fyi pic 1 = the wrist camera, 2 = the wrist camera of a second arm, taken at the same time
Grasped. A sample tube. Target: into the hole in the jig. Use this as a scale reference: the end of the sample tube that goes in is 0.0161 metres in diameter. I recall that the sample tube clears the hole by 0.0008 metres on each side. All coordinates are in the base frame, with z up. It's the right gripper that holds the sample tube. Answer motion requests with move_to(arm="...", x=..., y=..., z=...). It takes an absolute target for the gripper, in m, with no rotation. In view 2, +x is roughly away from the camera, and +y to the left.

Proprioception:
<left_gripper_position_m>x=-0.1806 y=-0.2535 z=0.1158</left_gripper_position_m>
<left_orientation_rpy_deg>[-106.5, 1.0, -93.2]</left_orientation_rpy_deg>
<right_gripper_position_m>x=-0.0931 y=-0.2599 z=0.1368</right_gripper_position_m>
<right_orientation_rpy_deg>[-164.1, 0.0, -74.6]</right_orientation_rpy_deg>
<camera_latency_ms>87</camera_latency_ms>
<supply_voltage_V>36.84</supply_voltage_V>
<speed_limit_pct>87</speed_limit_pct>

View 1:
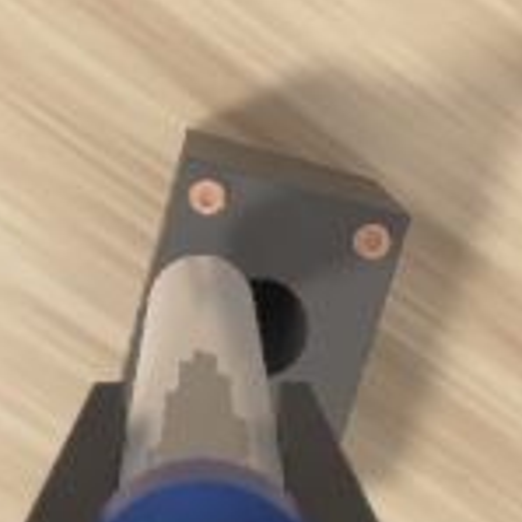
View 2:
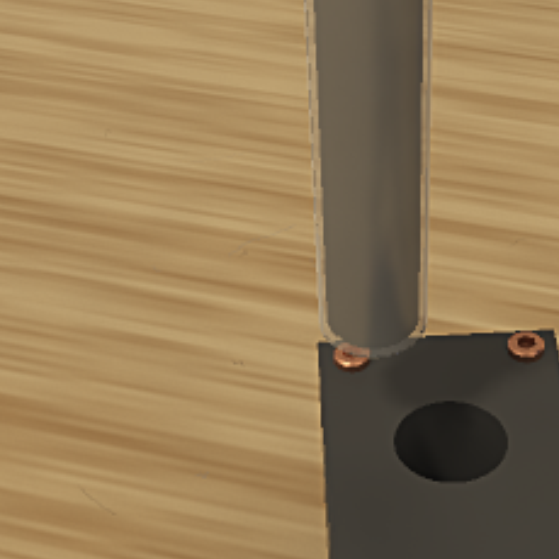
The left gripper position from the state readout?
x=-0.1806 y=-0.2535 z=0.1158

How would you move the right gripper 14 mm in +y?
move_to(arm="right", x=-0.0931, y=-0.2459, z=0.1368)

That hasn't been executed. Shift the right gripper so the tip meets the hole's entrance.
move_to(arm="right", x=-0.0989, y=-0.2714, z=0.1170)
